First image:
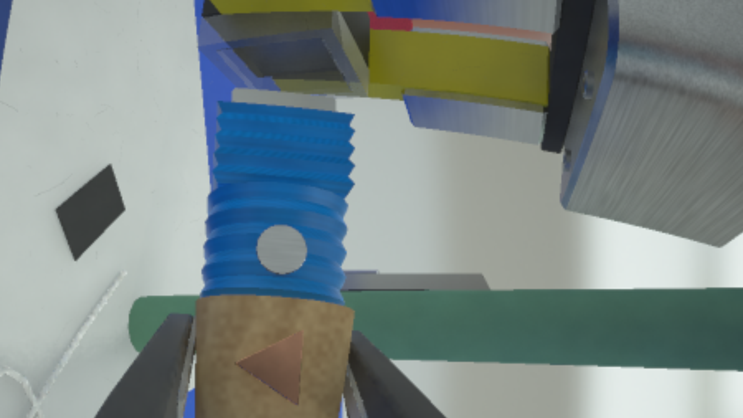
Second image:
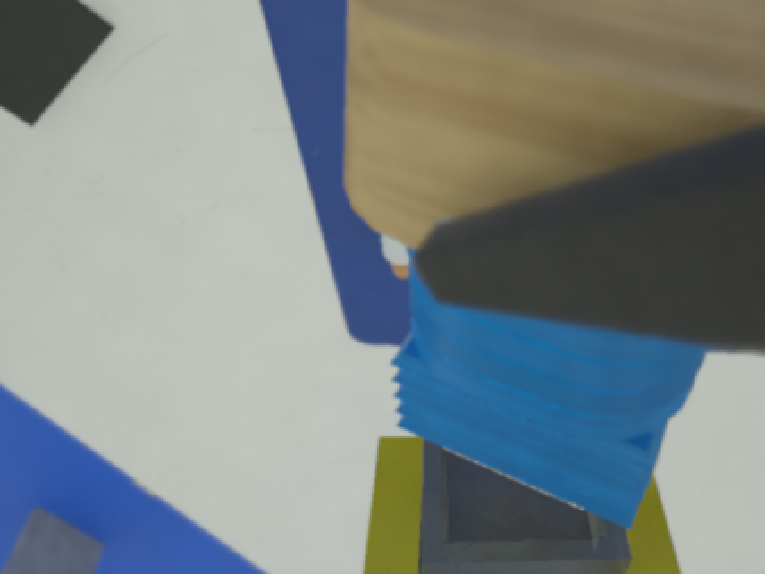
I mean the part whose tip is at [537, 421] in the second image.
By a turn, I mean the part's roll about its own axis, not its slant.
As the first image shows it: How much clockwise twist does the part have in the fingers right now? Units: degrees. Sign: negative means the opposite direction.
0.0

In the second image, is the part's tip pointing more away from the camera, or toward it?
away

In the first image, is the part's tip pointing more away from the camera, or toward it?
away
